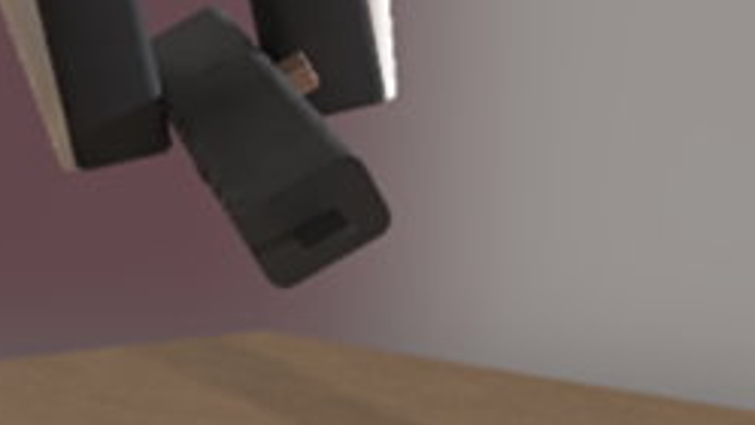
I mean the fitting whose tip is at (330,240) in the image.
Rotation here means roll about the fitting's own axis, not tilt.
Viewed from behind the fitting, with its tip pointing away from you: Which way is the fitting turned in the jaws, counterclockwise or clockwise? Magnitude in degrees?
Clockwise, 17°
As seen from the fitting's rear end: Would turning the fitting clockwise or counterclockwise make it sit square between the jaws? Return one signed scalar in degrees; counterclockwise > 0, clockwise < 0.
17
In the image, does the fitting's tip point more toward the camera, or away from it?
Toward
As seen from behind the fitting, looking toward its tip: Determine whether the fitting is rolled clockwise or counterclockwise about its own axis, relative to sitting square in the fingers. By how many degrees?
Clockwise, 17°
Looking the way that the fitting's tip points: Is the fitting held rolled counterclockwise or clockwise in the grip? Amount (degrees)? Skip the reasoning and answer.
Clockwise, 17°
